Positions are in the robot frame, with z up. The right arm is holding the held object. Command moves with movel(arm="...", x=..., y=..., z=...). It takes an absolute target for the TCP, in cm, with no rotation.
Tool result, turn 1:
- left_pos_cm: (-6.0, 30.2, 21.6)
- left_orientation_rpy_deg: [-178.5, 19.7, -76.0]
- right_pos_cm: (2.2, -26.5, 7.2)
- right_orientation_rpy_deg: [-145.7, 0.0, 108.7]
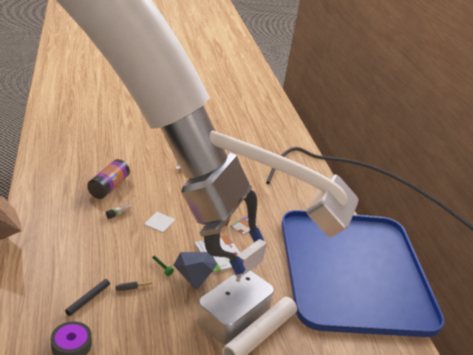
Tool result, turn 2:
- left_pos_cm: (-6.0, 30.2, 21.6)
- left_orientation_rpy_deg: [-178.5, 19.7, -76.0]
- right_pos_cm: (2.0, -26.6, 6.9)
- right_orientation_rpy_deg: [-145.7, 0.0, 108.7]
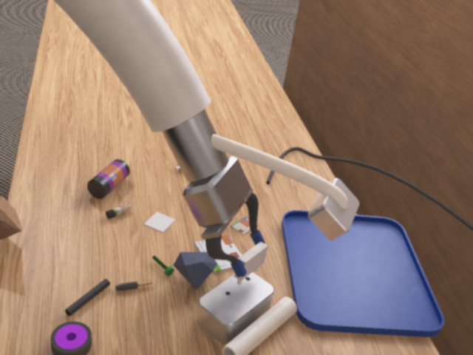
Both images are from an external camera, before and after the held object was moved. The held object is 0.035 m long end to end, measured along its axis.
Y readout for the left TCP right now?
30.2 cm
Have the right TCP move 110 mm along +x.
movel(arm="right", x=13.0, y=-26.6, z=6.9)
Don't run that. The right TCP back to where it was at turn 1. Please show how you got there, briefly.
Now at (2.0, -26.6, 6.9)
Move by (0.2, 0.1, 0.3)
x: 2.0 + 0.2 = 2.2
y: -26.6 + 0.1 = -26.5
z: 6.9 + 0.3 = 7.2
Answer: movel(arm="right", x=2.2, y=-26.5, z=7.2)
